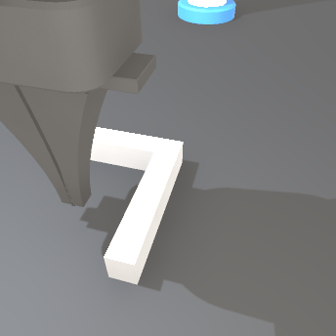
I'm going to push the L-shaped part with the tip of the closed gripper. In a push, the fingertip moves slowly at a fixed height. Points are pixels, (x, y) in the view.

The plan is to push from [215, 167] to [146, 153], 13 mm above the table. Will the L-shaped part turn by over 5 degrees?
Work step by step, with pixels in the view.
In the view, it goes mostly left.
The center of mass is at [132, 174].
The push's line passes above the center of mass.
Pushing left, above the center of mass, turns it counterclockwise.
Answer: Yes.
